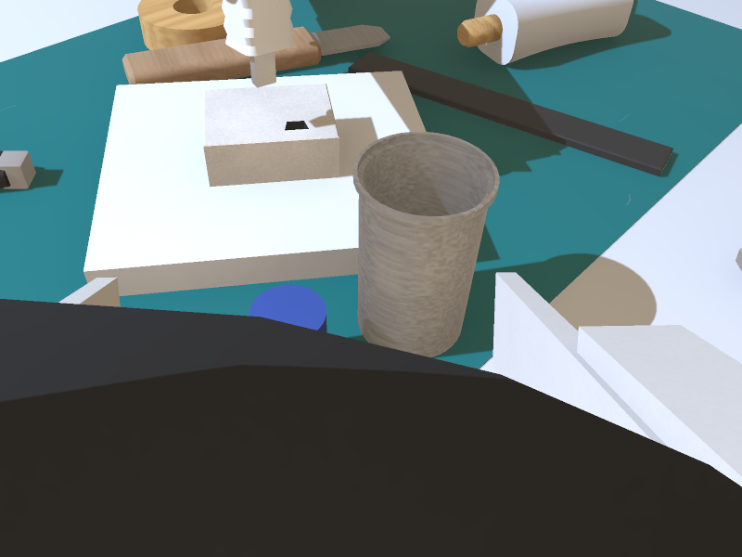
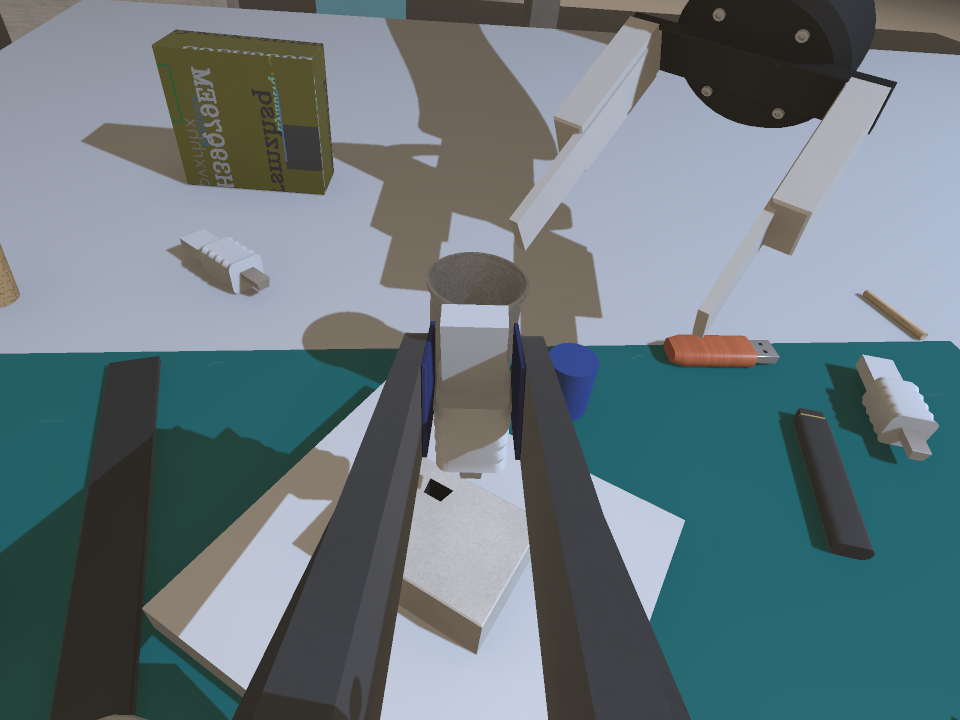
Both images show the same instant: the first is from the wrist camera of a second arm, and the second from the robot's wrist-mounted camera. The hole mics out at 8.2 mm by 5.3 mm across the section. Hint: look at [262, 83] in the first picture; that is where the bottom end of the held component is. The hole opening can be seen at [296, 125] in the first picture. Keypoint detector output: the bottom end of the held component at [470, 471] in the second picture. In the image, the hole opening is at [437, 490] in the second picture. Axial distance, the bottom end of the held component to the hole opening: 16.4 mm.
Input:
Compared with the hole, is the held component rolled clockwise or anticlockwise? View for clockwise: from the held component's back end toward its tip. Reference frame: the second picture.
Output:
anticlockwise

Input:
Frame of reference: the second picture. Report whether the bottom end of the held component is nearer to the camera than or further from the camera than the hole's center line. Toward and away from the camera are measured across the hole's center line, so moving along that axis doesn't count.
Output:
nearer

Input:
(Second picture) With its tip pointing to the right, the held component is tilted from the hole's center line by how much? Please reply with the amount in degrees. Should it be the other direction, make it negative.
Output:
3

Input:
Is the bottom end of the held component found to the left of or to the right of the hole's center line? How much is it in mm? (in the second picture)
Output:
right, 9 mm

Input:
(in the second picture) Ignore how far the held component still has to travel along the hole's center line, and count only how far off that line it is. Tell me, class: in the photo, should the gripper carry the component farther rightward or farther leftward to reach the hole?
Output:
It should carry it farther leftward.

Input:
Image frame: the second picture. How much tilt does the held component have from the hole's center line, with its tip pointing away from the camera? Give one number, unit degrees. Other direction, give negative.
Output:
6

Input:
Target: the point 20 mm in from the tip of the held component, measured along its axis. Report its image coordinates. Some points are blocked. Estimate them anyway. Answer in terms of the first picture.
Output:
[257, 19]

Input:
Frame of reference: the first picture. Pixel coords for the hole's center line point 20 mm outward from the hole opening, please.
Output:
[293, 71]

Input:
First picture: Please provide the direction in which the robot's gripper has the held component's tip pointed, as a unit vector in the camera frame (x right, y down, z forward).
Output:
[-0.02, 0.78, 0.62]

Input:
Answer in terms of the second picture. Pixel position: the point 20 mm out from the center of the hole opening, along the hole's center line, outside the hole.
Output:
[439, 446]

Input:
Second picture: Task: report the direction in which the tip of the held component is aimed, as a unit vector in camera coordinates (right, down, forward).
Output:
[-0.03, 0.68, 0.73]

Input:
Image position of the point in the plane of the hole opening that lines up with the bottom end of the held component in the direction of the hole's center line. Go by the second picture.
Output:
[466, 506]

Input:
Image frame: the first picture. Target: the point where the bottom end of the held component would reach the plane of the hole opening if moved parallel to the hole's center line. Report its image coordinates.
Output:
[266, 127]
